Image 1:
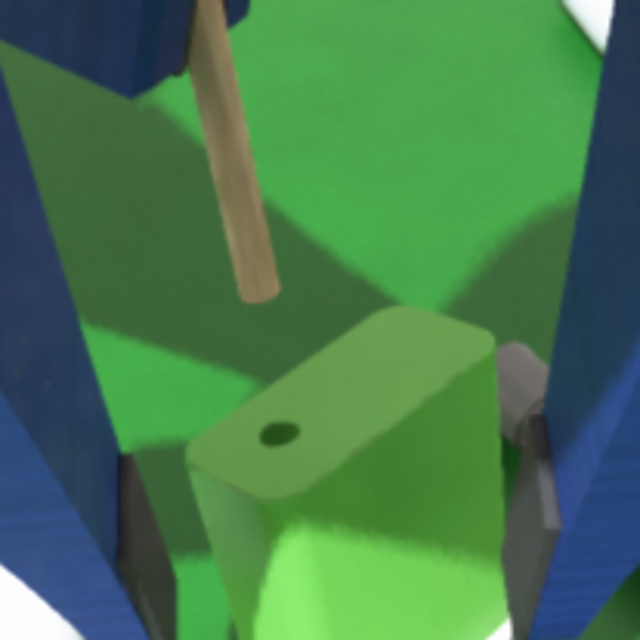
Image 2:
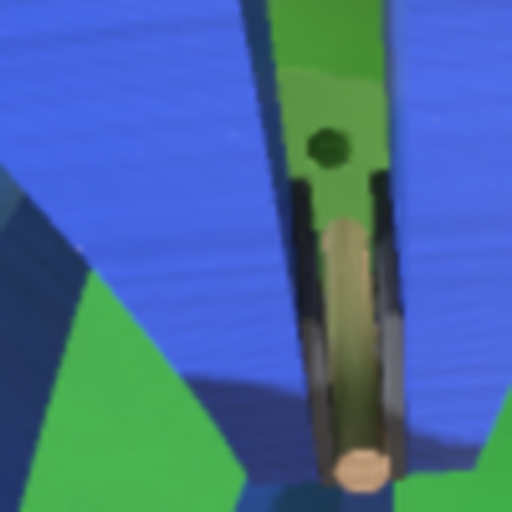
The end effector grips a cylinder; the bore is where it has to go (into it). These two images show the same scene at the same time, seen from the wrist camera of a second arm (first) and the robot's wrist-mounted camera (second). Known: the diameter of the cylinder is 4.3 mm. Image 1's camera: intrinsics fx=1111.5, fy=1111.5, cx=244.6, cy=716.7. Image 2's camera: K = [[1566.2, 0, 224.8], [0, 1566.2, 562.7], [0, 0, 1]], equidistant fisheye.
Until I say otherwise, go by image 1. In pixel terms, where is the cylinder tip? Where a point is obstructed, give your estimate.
(260, 292)
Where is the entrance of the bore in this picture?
(278, 433)
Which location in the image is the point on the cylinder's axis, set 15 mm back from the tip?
(229, 152)
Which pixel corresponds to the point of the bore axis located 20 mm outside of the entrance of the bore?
(244, 278)
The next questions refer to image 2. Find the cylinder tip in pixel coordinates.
(344, 236)
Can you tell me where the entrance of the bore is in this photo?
(329, 149)
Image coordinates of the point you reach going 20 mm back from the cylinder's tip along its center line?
(352, 344)
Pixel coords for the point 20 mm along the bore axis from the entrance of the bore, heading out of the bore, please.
(336, 237)
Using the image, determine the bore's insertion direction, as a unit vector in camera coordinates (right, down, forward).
[0.02, -0.66, 0.75]
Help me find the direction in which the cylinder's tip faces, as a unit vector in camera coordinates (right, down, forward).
[0.02, -0.66, 0.75]
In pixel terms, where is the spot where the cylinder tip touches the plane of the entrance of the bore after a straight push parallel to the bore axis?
(337, 157)
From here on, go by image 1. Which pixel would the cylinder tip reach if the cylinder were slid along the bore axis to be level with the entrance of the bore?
(289, 430)
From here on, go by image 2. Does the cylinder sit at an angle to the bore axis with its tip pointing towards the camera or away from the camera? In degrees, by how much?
0 deg
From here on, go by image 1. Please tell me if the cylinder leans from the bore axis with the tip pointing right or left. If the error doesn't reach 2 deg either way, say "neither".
neither
